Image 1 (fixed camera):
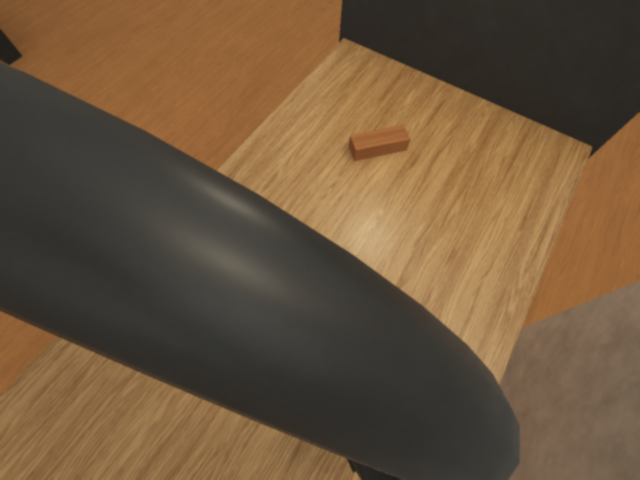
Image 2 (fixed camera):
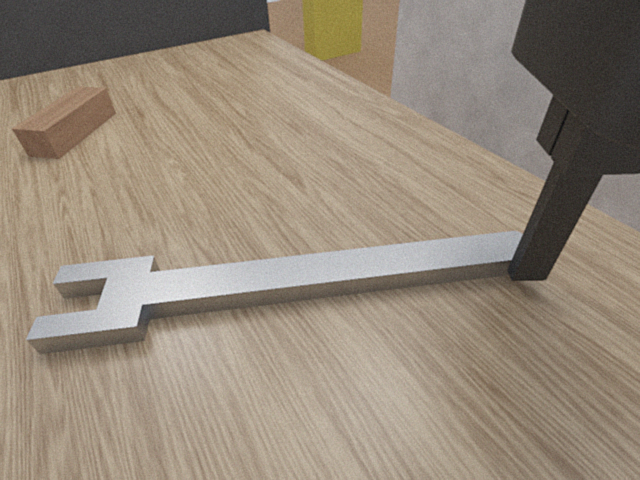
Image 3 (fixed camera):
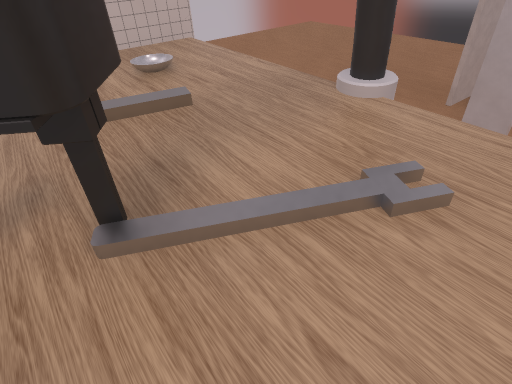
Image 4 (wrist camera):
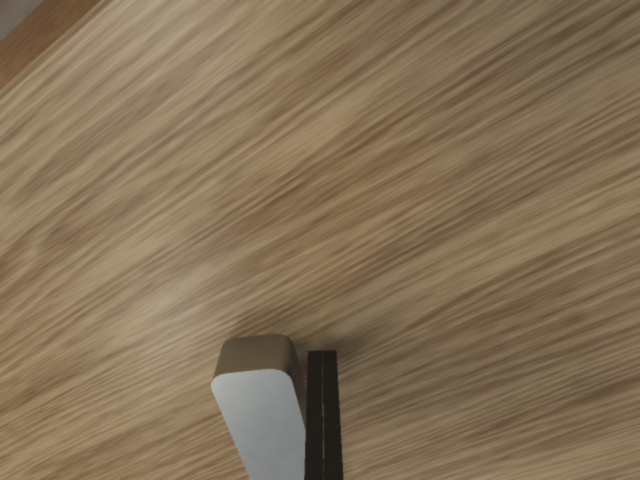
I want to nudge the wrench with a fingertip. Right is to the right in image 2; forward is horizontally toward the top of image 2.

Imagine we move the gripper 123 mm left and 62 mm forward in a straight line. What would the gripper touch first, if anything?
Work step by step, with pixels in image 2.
Path of the gripper's tip: [525, 276] to [316, 214]
Height above the table: 7 mm to 7 mm
After 6 mm, a finger hits the wrench at [496, 267].
Answer: The wrench
